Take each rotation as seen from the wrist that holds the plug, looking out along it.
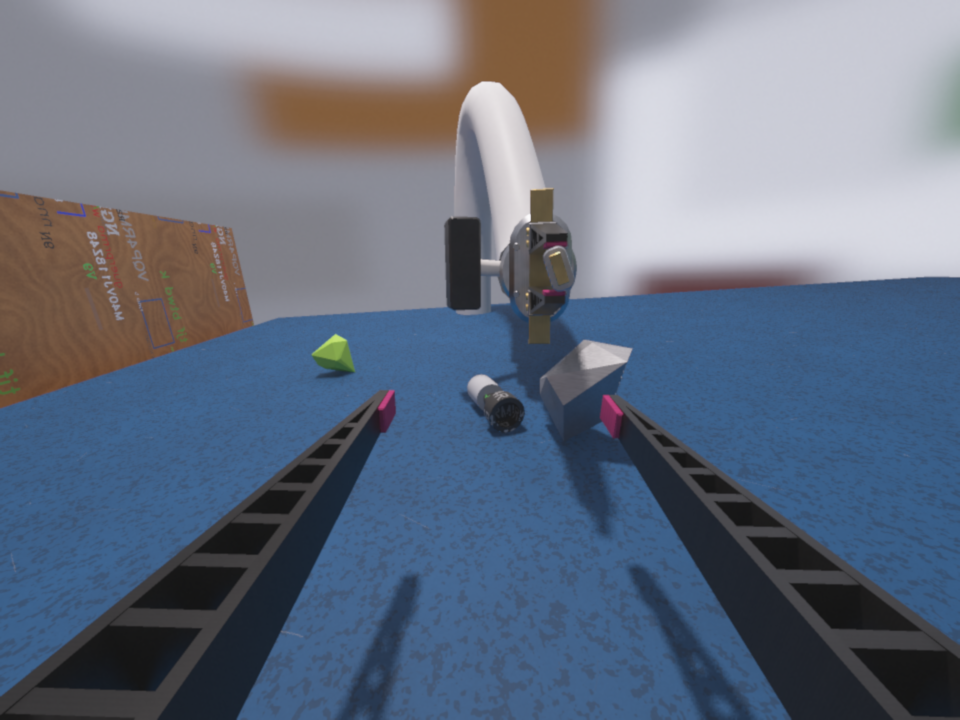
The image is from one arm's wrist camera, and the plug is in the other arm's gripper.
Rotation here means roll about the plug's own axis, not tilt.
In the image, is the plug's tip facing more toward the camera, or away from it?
Toward
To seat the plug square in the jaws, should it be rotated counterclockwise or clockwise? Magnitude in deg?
Counterclockwise, 19°
